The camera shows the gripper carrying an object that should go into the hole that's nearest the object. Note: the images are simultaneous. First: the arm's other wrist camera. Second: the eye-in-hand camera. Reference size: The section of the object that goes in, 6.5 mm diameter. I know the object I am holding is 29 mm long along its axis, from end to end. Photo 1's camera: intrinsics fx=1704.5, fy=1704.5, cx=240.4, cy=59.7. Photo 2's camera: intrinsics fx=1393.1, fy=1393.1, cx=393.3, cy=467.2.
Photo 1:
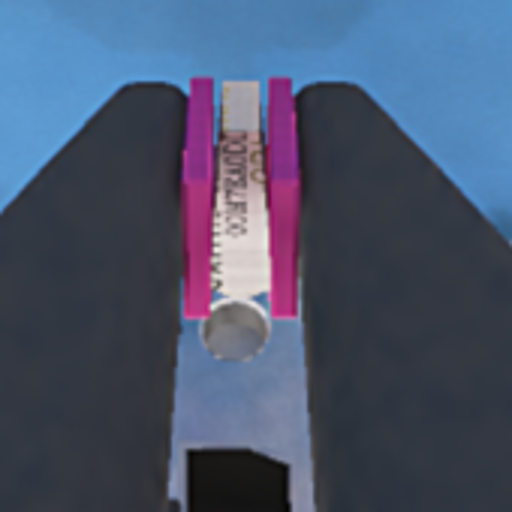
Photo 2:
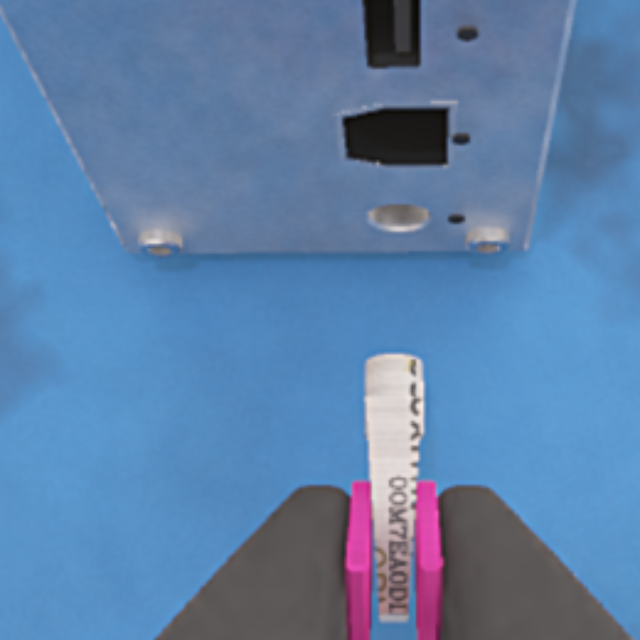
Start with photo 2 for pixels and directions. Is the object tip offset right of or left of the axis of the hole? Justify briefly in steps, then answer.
Leading end at (393, 363), hole at (399, 217)
Gap along the axis ≈ 19.1 mm
Pushed straight in, it lands at (393, 206)
Its miss has a component of 5.4 px left
Scale that way ≈ 8.52 px/mm
Offset = 5.4 / 8.52 = 0.6 mm
=> Left
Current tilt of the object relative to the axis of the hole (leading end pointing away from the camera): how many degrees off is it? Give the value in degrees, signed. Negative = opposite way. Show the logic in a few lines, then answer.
If it were straight, the object would be seen about 72° from end-on
It's seen about 72° from end-on
Its back end leans 72 - 72 = 0°
=> 0
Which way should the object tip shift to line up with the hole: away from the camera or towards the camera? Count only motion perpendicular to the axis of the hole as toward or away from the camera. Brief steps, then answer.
Photo 2: leading end at (393, 363), hole at (399, 217)
Photo 1: leading end at (240, 270), hole at (235, 329)
Let g be the gap along the axis, d the offset away from photo 2's camera, and s the offset to the right in photo 2
s ≈ -0.6 mm
In photo 2 it looks 16.1 mm out along the axis: 0.91 g + 0.41 d = 16.1
In photo 1 it looks 5.8 mm out along the axis: 0.45 g + 0.89 d = 5.8
Solving: g = 19.1 mm, d = -3.1 mm
=> Away
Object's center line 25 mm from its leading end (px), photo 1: (240, 130)
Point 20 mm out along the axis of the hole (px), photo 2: (399, 379)
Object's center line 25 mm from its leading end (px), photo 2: (393, 582)
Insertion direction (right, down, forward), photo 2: [0.00, -0.97, 0.24]
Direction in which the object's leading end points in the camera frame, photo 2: [0.00, -0.97, 0.24]
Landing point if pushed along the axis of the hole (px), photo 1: (240, 356)
